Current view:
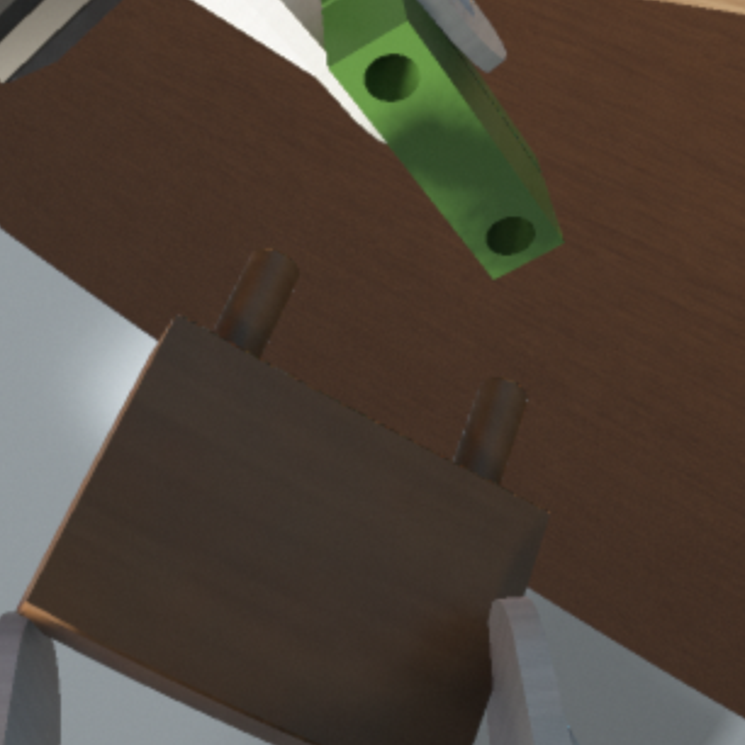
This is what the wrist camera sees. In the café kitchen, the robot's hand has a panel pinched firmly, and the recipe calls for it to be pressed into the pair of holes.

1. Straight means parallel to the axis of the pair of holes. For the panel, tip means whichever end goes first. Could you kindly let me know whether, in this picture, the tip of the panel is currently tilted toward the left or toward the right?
The tip is tilted toward the right.

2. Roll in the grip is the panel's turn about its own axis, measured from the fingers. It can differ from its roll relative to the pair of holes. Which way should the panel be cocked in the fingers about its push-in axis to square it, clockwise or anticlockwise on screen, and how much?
anticlockwise, 21.7°

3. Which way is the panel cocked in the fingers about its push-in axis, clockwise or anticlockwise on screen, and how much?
clockwise, 21.7°

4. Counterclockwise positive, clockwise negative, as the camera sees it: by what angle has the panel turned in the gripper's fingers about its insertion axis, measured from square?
-21.7°

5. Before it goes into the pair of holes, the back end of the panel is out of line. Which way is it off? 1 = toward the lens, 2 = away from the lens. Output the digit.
2

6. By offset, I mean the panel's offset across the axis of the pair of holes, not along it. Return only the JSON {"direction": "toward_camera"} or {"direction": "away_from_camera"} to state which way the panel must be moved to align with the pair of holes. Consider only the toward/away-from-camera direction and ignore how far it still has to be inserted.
{"direction": "toward_camera"}

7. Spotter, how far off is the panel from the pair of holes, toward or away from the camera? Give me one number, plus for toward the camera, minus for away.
-4.5 mm

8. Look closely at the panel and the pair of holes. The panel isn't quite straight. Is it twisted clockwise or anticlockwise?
anticlockwise

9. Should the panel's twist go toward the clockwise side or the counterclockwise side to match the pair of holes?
clockwise

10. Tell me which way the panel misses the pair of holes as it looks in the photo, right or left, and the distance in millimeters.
Left, 12.1 millimeters

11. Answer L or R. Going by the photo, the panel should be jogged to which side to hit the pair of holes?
R

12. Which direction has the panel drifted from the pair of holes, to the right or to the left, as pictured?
It has drifted to the left.
